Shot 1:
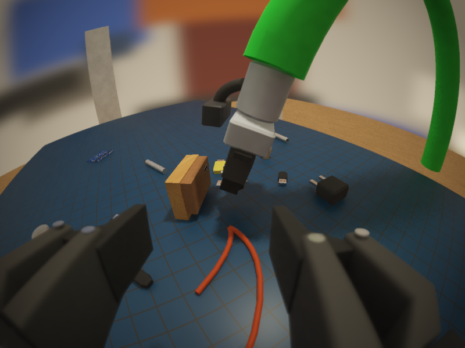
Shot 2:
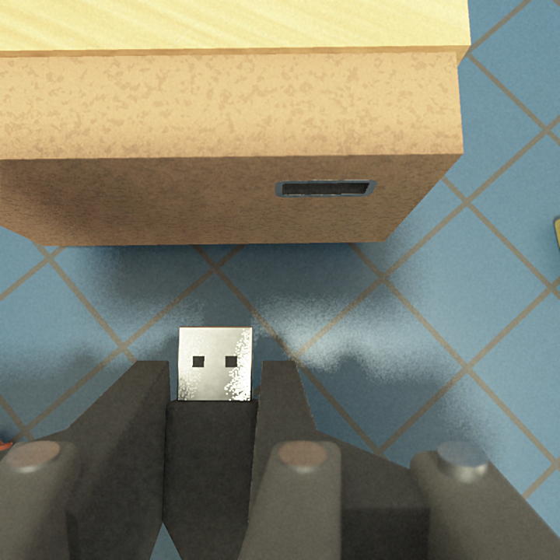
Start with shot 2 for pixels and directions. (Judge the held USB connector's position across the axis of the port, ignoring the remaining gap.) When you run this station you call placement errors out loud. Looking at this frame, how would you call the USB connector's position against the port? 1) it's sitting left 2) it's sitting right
1

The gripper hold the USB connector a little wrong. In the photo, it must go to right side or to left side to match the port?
Right side

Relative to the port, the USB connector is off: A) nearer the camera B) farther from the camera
B

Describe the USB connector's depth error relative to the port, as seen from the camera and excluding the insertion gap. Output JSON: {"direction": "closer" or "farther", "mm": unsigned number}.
{"direction": "farther", "mm": 13.8}
